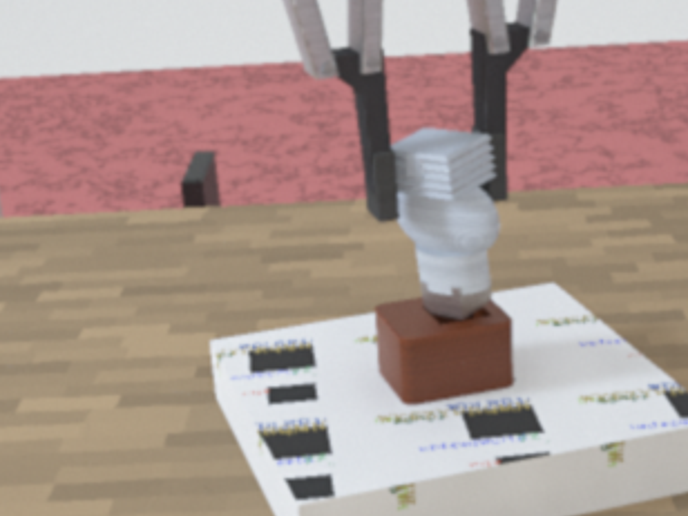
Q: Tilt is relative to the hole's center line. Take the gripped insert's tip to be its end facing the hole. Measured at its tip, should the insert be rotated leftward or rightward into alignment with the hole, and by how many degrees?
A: Leftward, 6°
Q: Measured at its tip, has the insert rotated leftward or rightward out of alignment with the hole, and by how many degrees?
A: Rightward, 6°
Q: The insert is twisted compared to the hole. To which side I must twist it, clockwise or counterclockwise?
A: Clockwise
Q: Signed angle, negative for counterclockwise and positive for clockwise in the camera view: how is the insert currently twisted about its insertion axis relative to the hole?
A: -32°
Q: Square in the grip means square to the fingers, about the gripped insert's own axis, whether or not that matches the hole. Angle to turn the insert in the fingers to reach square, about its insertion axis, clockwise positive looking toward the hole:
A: +32°
